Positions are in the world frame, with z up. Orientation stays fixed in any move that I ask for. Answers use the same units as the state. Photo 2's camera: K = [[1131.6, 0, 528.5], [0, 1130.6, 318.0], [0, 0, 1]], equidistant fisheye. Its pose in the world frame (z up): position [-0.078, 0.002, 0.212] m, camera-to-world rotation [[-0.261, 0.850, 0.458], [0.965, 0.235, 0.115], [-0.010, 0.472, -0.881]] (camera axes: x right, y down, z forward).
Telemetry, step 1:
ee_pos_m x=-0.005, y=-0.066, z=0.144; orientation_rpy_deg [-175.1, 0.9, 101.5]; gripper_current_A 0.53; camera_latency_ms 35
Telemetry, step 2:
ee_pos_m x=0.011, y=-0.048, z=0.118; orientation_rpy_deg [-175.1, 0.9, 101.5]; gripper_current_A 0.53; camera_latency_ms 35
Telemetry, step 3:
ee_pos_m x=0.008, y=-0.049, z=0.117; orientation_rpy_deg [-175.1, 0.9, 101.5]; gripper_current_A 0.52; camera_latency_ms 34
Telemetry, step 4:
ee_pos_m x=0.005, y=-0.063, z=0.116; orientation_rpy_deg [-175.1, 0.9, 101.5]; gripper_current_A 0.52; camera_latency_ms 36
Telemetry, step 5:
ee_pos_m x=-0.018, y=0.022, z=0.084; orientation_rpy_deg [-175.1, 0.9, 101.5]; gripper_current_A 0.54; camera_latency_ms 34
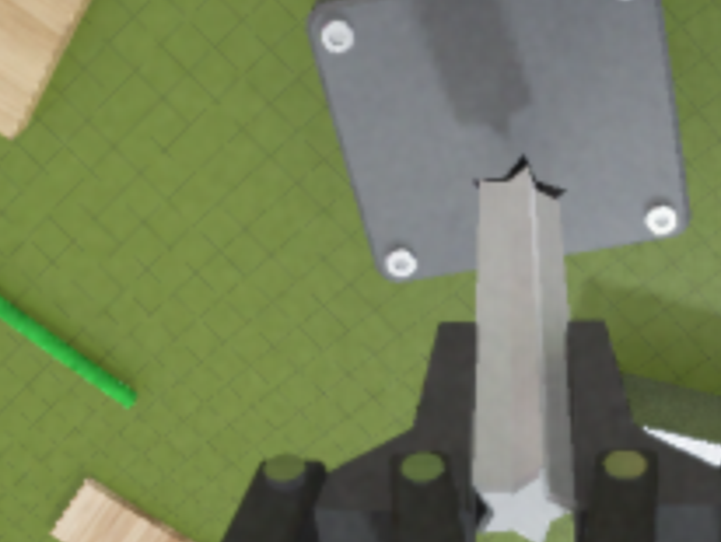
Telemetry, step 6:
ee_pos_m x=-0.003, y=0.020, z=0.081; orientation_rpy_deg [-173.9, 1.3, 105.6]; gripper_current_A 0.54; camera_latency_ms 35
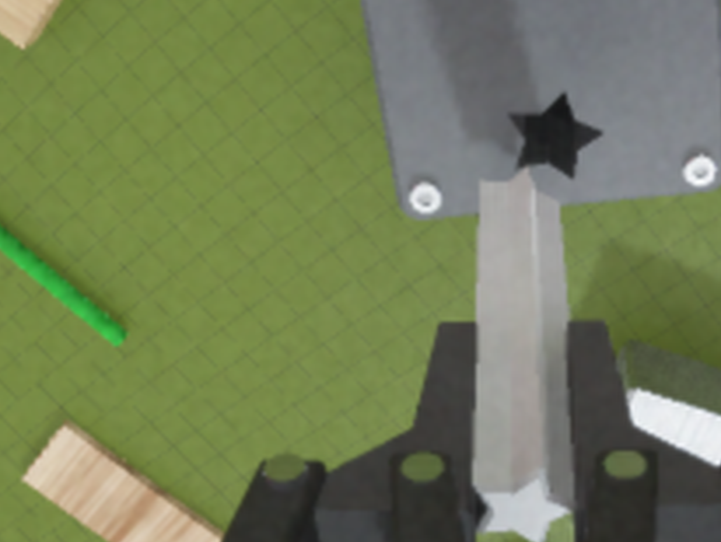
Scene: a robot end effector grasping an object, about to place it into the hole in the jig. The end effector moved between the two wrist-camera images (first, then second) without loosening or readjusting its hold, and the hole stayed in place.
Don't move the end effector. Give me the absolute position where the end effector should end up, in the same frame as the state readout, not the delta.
x=-0.003, y=0.020, z=0.081
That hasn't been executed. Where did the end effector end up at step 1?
x=-0.005, y=-0.066, z=0.144
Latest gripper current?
0.54 A
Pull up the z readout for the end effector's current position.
0.081 m
